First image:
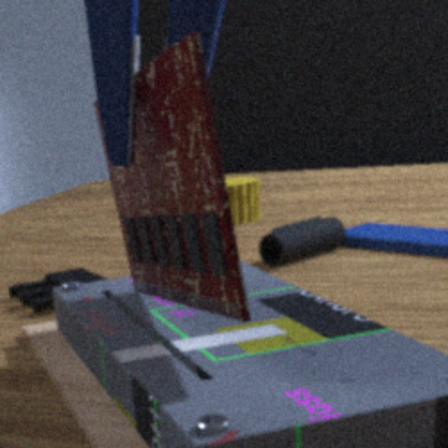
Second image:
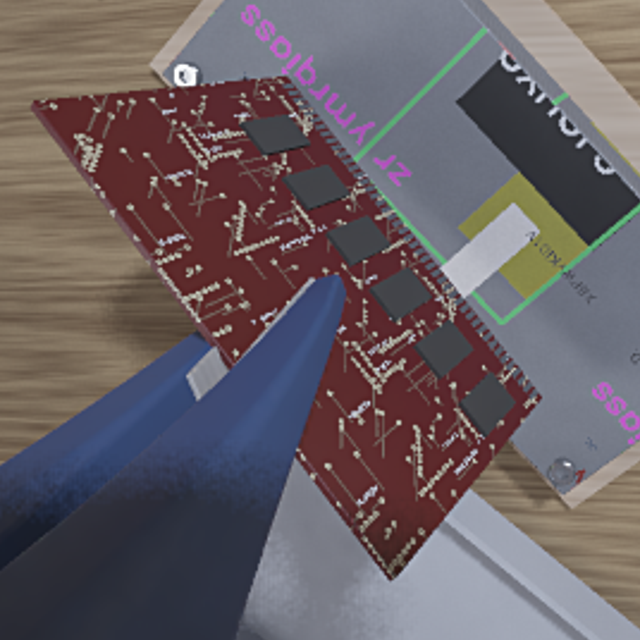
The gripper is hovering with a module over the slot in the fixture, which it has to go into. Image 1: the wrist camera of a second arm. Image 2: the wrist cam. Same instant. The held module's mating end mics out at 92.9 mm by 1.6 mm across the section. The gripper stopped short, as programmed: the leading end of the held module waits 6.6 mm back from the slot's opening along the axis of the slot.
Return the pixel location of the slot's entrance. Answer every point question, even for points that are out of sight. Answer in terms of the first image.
(146, 327)
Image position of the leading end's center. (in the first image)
(181, 303)
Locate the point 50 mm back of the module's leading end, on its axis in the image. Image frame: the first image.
(141, 105)
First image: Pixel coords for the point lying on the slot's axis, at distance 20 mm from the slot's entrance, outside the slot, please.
(140, 253)
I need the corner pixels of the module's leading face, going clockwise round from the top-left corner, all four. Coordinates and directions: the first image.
(136, 292), (141, 290), (247, 319), (240, 321)
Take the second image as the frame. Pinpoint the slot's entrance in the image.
(381, 228)
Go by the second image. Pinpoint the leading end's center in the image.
(410, 235)
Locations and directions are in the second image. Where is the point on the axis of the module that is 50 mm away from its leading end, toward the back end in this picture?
(242, 318)
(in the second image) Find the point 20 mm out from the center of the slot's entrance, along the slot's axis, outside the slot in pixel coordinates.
(340, 258)
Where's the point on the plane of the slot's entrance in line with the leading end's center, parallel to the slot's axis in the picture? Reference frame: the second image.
(421, 226)
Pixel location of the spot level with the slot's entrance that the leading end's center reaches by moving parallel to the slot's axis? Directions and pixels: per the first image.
(182, 327)
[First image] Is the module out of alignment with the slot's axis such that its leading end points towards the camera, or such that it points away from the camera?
towards
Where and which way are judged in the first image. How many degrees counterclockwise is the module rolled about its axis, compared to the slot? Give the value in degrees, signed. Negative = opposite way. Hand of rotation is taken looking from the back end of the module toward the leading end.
0
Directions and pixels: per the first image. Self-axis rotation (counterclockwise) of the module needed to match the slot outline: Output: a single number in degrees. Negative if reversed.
0
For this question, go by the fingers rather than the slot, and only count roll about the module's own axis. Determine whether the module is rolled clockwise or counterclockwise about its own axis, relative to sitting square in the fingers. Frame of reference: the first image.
counterclockwise
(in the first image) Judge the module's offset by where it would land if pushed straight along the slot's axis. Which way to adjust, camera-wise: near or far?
Far.
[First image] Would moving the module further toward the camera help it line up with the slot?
No
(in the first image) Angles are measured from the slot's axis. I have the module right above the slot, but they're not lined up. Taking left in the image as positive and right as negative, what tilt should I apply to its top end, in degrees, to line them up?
-8°
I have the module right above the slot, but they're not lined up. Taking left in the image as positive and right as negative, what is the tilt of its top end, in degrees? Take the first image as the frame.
8°
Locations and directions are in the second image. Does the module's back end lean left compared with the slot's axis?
yes
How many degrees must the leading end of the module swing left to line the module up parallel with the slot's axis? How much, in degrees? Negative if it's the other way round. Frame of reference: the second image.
9
